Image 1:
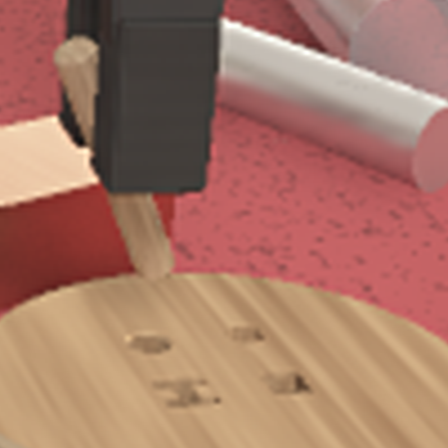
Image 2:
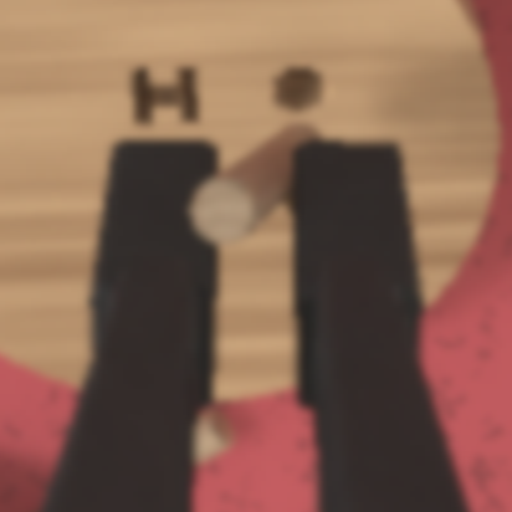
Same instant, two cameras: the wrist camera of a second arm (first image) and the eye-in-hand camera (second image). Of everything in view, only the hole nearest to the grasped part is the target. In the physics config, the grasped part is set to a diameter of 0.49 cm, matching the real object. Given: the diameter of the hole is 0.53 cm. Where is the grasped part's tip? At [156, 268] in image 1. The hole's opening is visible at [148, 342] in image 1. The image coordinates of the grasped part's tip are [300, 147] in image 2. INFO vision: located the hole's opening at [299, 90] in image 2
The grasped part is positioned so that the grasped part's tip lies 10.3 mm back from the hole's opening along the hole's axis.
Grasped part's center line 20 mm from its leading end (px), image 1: [109, 144]
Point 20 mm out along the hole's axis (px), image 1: [162, 194]
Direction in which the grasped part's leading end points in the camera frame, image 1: [0.29, 0.63, 0.72]
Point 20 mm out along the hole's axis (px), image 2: [304, 207]
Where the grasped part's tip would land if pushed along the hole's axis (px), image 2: [298, 91]
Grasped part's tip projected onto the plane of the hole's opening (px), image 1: [149, 342]
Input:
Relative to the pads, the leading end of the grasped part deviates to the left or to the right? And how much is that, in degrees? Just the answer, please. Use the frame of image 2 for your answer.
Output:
11° right
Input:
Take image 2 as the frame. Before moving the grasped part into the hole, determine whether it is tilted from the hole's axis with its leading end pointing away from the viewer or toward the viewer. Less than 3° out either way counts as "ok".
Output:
Away
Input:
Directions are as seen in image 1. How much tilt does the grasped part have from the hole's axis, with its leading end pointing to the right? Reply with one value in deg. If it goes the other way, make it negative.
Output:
19
